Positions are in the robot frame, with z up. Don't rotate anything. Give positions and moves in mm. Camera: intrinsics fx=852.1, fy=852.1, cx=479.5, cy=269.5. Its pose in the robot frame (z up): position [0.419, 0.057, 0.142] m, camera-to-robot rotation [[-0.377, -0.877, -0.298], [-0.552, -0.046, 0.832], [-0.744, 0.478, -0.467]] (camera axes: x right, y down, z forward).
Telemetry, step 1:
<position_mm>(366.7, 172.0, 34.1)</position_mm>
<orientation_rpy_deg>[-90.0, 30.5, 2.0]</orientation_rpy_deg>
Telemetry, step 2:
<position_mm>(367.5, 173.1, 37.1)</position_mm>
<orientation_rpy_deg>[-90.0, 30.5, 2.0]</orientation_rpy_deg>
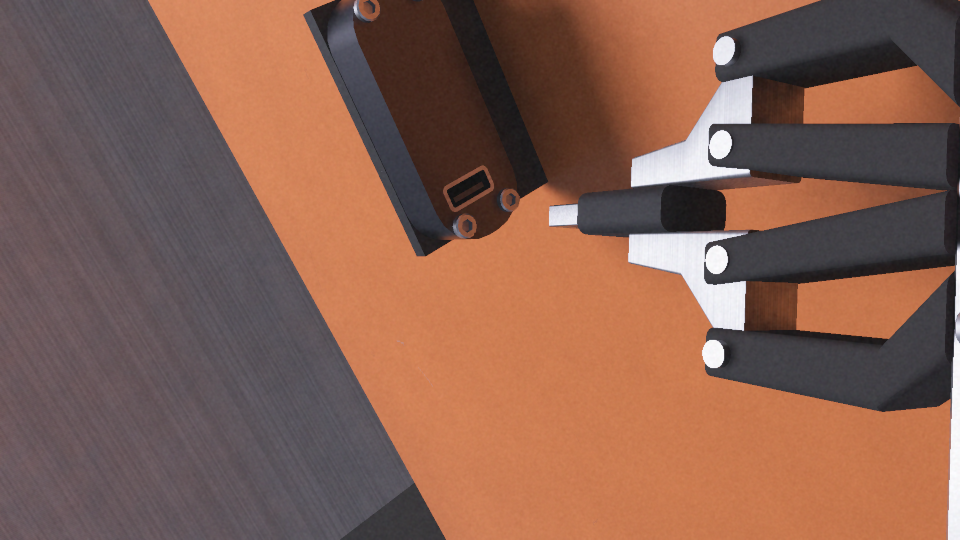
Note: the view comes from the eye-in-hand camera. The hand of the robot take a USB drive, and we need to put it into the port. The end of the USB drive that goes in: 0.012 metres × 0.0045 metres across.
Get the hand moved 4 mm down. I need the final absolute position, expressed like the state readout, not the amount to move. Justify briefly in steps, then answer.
Now at (367.5, 173.1, 37.1)
Move by (0.0, 0.0, -4.0)
x: 367.5 + 0.0 = 367.5
y: 173.1 + 0.0 = 173.1
z: 37.1 - 4.0 = 33.1
Final answer: (367.5, 173.1, 33.1)

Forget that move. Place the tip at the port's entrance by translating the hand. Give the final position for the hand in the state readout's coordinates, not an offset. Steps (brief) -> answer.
Now at (367.5, 173.1, 37.1)
Move by (7.2, 38.8, -2.5)
x: 367.5 + 7.2 = 374.7
y: 173.1 + 38.8 = 211.9
z: 37.1 - 2.5 = 34.6
Final answer: (374.7, 211.9, 34.6)

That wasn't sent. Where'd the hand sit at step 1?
(366.7, 172.0, 34.1)
